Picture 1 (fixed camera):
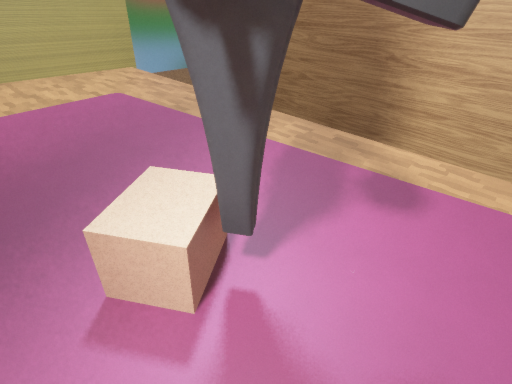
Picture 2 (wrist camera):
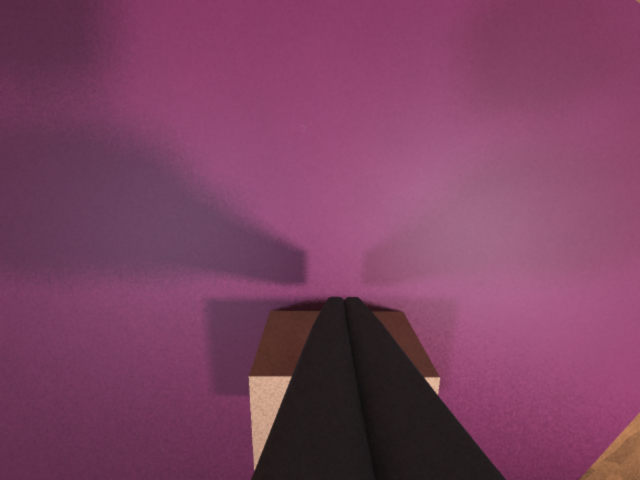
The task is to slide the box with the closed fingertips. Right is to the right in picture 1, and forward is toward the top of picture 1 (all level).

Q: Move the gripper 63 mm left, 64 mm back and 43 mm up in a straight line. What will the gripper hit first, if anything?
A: The box
